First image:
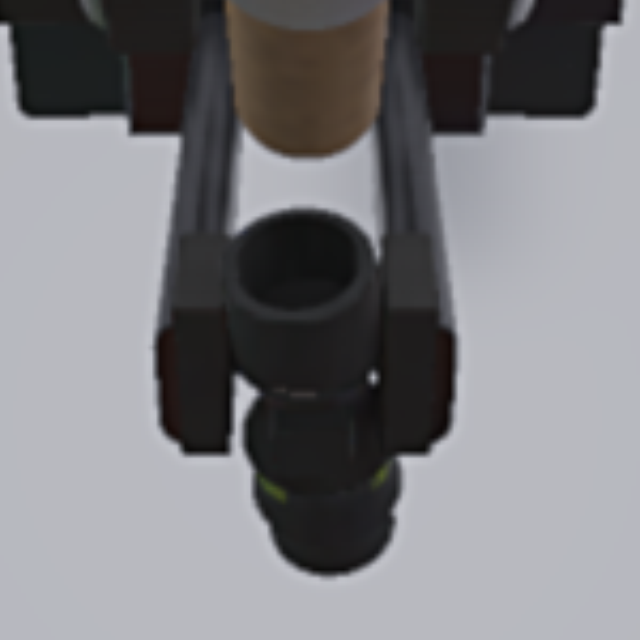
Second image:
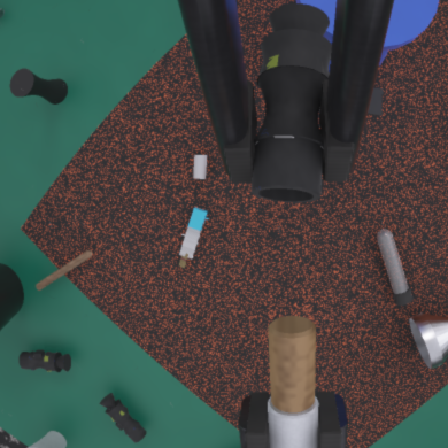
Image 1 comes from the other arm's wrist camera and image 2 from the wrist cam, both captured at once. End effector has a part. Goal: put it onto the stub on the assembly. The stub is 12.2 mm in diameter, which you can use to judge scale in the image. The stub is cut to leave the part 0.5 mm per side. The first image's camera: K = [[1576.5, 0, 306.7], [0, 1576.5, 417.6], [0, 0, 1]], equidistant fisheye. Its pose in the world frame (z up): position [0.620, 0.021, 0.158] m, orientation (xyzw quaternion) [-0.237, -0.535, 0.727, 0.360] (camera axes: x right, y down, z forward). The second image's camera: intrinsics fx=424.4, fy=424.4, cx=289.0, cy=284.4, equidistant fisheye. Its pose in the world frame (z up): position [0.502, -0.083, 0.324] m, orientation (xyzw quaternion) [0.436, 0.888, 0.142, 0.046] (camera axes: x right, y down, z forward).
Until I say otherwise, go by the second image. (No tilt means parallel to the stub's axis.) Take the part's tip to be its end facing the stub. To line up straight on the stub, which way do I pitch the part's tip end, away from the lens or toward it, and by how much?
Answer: Away from the lens, 21°

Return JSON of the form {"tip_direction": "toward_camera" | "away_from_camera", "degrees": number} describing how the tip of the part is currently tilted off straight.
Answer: {"tip_direction": "toward_camera", "degrees": 21}

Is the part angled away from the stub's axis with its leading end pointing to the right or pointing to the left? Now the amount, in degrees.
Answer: left, 5°

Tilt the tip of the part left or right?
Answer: Right

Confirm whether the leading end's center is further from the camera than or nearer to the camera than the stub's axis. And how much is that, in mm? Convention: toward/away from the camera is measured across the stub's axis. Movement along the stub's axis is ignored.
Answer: further, 2.2 mm

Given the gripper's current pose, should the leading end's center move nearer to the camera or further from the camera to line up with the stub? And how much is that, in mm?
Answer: nearer, 2.2 mm
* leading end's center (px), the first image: (297, 262)
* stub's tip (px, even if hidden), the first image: (307, 100)
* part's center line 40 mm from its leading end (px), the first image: (326, 479)
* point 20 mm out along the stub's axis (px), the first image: (307, 194)
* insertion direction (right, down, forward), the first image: [0.00, -0.27, -0.96]
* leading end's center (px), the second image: (285, 195)
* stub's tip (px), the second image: (291, 324)
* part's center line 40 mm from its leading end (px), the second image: (296, 50)
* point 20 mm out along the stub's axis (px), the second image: (290, 247)
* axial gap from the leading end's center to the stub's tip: 32.2 mm
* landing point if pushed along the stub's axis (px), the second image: (288, 320)
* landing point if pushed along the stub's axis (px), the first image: (295, 123)
